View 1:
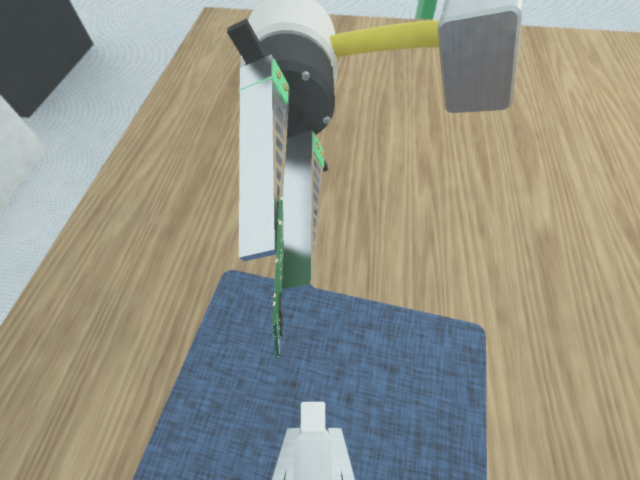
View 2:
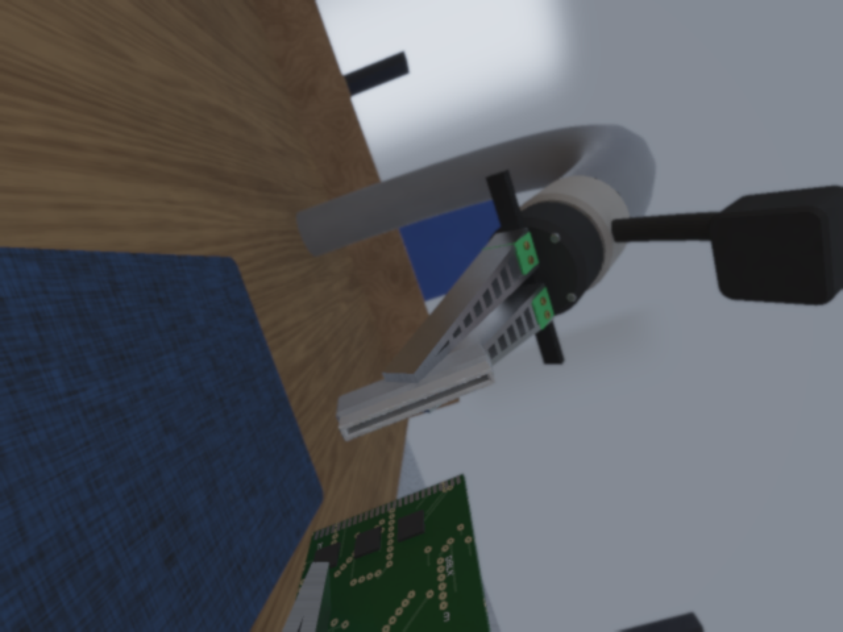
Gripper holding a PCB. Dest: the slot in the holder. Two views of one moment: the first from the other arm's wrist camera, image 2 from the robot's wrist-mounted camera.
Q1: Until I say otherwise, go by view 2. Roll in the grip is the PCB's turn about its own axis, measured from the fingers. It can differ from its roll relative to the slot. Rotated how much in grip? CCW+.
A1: +27°

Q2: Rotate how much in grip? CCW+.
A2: -27°

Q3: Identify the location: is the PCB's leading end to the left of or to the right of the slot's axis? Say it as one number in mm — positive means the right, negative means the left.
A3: -14.1

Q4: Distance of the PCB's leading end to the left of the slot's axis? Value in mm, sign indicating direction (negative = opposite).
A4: 14.1

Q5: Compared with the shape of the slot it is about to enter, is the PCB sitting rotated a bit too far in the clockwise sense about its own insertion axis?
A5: No

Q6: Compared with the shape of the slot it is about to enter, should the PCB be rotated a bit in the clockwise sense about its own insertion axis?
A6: Yes

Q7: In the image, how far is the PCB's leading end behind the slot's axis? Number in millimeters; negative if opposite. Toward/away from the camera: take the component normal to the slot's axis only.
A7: 21.2

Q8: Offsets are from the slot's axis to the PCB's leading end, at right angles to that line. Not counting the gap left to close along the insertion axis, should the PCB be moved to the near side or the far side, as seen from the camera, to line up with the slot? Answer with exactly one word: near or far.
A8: near

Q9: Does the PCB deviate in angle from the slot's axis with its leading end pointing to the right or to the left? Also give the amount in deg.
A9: right, 5°

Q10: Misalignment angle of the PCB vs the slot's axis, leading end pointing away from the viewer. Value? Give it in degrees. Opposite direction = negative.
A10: -2

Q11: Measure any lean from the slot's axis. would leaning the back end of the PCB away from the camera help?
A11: no
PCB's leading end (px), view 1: (276, 344)
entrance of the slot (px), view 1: (314, 404)
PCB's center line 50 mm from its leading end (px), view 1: (281, 243)
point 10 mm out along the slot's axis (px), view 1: (314, 373)
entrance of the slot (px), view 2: (417, 405)
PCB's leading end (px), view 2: (387, 504)
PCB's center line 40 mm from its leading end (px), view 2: (379, 624)
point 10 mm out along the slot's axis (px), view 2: (420, 419)
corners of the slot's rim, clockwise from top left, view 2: (345, 430), (487, 375), (489, 380), (348, 435)
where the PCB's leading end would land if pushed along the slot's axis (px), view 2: (385, 461)
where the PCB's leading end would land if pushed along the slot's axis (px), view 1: (273, 405)
